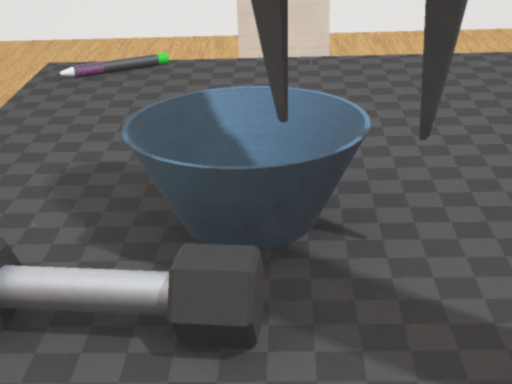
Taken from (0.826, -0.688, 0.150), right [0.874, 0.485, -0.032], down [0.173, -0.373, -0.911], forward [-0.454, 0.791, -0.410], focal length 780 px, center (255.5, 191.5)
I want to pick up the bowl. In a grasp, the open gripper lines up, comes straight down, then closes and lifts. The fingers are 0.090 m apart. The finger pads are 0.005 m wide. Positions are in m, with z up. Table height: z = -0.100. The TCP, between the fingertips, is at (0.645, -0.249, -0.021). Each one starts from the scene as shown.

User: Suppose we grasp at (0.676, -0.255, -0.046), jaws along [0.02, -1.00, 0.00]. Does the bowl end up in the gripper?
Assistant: No

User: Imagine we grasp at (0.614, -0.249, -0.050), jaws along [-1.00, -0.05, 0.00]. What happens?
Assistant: It swings in the fingers, since they grip too far from its center of mass.

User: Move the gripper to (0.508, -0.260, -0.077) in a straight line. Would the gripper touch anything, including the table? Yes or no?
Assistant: Yes
